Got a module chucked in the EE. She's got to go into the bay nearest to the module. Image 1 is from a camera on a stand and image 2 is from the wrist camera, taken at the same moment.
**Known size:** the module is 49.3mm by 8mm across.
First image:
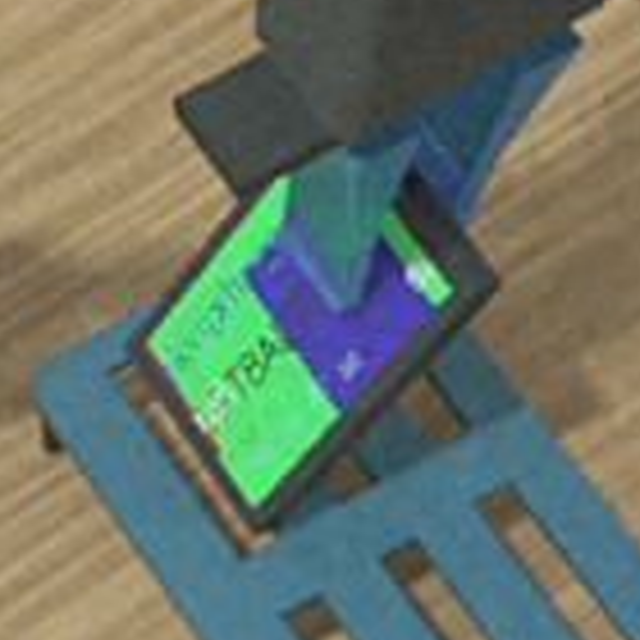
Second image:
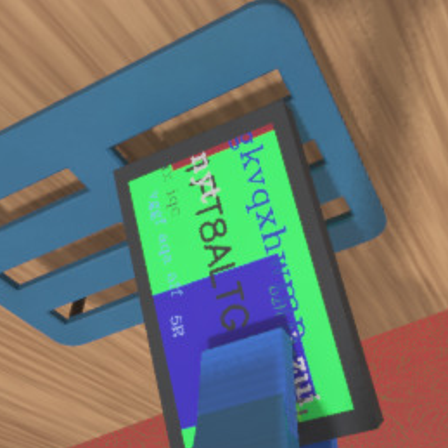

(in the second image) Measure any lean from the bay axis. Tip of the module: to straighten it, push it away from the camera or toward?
Away

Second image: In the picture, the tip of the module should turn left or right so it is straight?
right

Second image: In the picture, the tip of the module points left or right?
left
